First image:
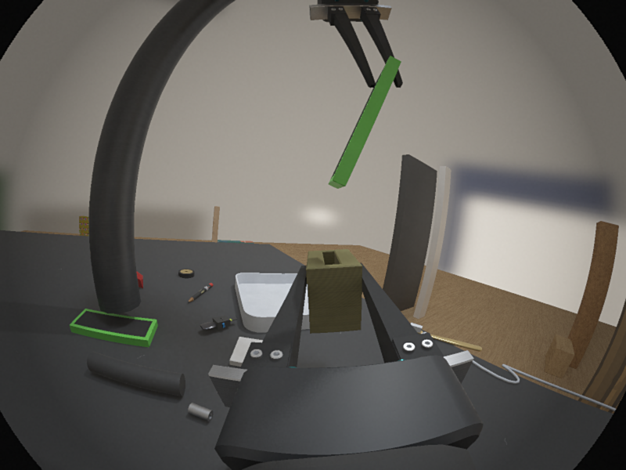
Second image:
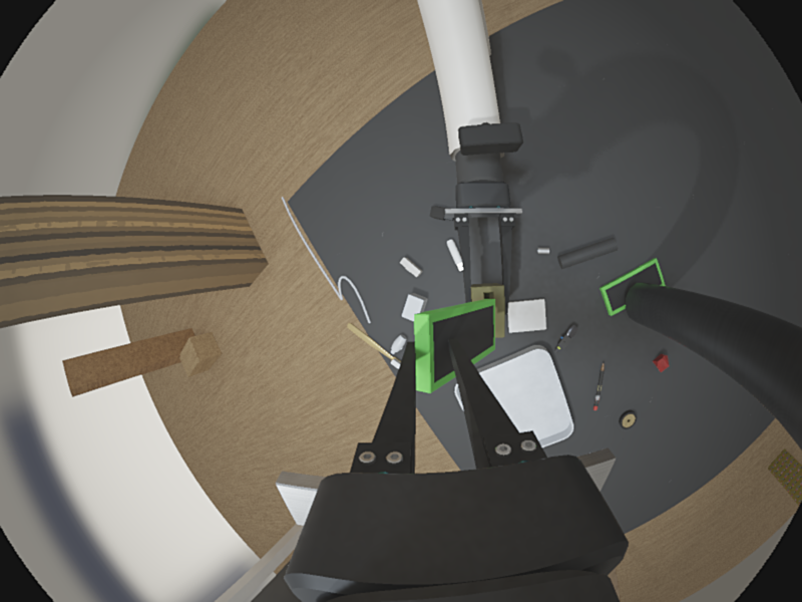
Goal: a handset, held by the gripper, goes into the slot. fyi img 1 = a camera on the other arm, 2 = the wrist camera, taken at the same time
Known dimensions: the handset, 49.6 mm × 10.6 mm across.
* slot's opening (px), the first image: (330, 256)
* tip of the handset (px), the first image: (335, 185)
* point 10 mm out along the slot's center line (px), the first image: (329, 244)
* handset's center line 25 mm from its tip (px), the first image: (347, 158)
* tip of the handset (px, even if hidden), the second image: (490, 324)
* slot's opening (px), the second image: (489, 313)
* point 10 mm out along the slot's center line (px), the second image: (490, 314)
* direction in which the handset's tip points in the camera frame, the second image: [0.63, -0.08, 0.77]
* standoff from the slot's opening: 58.8 mm
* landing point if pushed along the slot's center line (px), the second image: (483, 314)
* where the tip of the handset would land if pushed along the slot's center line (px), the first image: (338, 256)
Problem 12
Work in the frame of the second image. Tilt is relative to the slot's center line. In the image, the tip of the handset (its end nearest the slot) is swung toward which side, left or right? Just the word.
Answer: right
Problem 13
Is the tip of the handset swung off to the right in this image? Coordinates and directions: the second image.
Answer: Yes.
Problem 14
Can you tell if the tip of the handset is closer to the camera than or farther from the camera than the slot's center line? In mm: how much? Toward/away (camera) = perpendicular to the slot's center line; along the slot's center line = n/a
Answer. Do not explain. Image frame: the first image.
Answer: 1.2 mm farther
